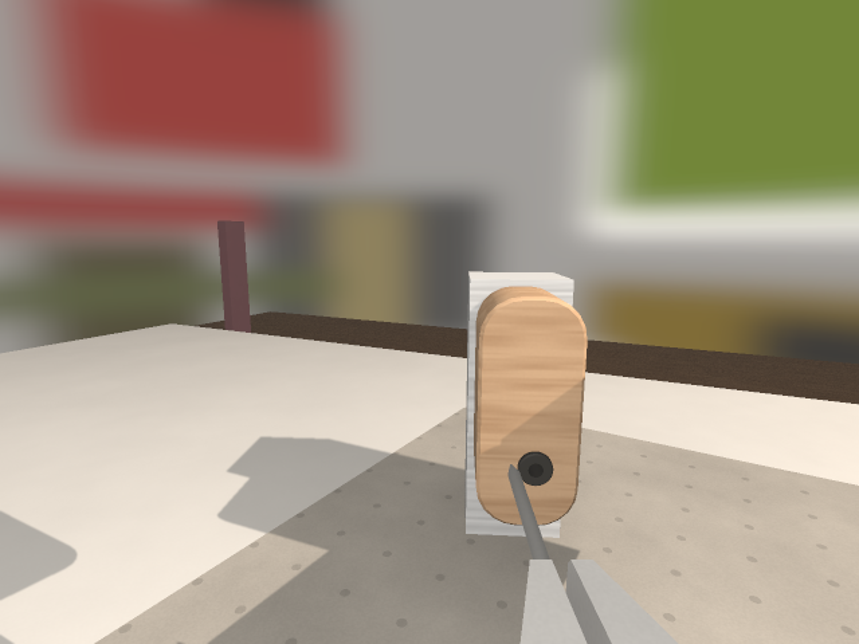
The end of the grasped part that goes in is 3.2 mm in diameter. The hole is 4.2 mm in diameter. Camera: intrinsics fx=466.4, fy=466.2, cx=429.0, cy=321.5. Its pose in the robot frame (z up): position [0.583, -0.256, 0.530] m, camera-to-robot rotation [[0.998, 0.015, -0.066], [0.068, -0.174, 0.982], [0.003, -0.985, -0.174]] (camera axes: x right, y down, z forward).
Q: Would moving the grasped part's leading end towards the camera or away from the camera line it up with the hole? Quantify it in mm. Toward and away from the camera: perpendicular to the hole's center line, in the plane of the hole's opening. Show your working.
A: Leading end at (510, 464), hole at (535, 470)
Gap along the axis ≈ 4.1 mm
Pushed straight in, it lands at (509, 457)
Its miss has a component of 18.3 px towards the camera
Scale that way ≈ 3.33 px/mm
Offset = 18.3 / 3.33 = 5.5 mm
So: away, 5.5 mm
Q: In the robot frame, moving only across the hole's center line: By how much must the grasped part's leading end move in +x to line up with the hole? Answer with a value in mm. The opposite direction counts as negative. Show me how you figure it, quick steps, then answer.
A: Move right ≈ 6.2 mm, along [0.96, 0.00, 0.28]
Move away from the camera ≈ 5.5 mm, along [0.28, 0.00, -0.96]
x: 6.2 × 0.96 + 5.5 × 0.28 = 7.5 mm
So: 7.5
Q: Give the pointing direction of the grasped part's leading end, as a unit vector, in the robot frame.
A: [-0.07, 1.00, 0.06]
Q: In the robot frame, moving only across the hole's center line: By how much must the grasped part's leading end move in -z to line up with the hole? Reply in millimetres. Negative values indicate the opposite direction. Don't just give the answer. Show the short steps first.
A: Move right ≈ 6.2 mm, along [0.96, 0.00, 0.28]
Move away from the camera ≈ 5.5 mm, along [0.28, 0.00, -0.96]
z: 6.2 × 0.28 + 5.5 × -0.96 = -3.5 mm
So: 3.5
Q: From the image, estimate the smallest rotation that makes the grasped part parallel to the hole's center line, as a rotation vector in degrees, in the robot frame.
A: [-3, 0, -4]
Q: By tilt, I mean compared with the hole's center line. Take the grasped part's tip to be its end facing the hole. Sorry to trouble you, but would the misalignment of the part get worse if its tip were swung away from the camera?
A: No
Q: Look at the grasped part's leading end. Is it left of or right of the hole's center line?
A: left
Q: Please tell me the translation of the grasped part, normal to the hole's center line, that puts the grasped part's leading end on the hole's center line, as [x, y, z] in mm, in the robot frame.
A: [7.5, 0.0, -3.6]
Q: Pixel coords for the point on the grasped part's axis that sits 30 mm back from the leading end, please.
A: (535, 540)
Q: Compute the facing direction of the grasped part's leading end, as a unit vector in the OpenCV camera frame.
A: [0.00, -0.23, 0.97]
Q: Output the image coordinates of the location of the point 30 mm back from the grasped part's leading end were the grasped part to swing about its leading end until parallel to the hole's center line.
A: (525, 532)
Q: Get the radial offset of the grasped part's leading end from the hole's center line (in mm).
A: 8.3 mm
